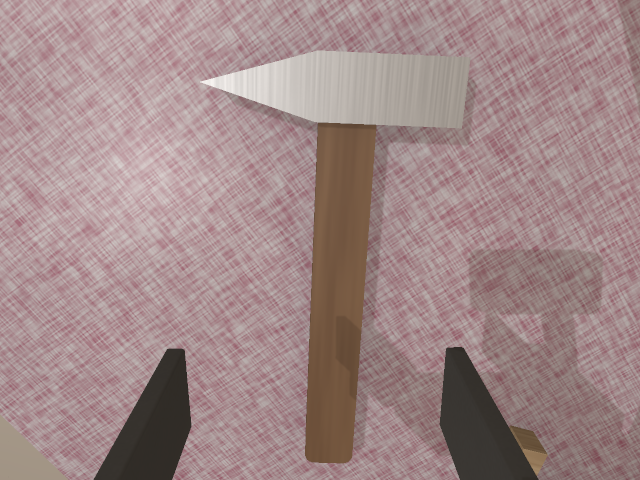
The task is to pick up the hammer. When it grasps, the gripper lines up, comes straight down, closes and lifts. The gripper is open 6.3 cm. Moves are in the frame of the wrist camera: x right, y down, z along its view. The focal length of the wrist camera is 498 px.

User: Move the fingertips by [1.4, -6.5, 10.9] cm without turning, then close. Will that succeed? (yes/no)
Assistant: yes

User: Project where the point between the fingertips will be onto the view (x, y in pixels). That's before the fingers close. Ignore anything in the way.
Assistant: [348, 179]

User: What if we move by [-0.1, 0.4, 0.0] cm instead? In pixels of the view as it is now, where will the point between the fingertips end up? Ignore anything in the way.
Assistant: [312, 401]

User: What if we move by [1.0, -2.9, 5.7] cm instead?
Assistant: [345, 259]

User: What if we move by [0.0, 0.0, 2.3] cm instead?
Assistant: [316, 363]

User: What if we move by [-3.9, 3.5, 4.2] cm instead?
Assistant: [199, 453]

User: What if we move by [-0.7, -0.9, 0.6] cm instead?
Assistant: [288, 345]

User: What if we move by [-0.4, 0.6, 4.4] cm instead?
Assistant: [304, 364]
